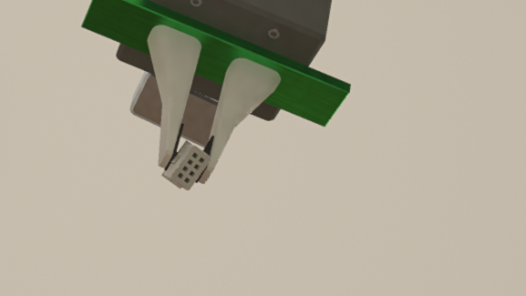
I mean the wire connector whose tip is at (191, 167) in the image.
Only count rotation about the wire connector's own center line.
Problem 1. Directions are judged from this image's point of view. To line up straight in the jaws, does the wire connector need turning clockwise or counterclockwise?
counterclockwise
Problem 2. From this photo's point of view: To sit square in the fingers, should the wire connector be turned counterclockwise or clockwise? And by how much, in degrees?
14° counterclockwise
